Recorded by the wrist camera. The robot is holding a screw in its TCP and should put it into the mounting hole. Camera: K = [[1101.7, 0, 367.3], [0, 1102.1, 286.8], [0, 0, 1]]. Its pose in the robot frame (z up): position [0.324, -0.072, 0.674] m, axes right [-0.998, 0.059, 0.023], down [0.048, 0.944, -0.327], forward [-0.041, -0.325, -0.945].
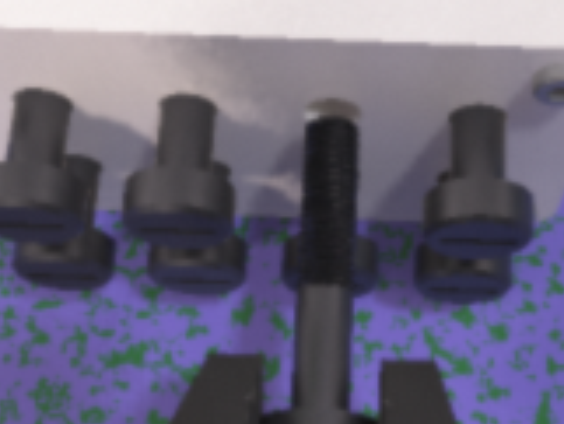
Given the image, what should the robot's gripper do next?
It's lined up and straight, so slide it straight in.

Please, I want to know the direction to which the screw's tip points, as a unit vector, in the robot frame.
[-0.09, -1.00, 0.00]

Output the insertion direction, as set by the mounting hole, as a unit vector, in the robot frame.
[-0.09, -1.00, 0.00]

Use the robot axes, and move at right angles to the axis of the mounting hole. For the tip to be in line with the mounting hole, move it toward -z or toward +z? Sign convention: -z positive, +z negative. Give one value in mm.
0

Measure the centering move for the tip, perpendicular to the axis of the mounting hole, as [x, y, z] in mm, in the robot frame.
[0.0, 0.0, 0.0]

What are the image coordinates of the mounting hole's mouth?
[333, 113]

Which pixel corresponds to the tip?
[332, 127]

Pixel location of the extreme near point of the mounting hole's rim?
[334, 98]

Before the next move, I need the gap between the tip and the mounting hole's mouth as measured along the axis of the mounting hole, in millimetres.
2

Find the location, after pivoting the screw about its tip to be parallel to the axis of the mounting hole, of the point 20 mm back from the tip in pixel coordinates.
[324, 308]

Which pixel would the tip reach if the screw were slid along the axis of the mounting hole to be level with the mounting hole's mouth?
[333, 113]
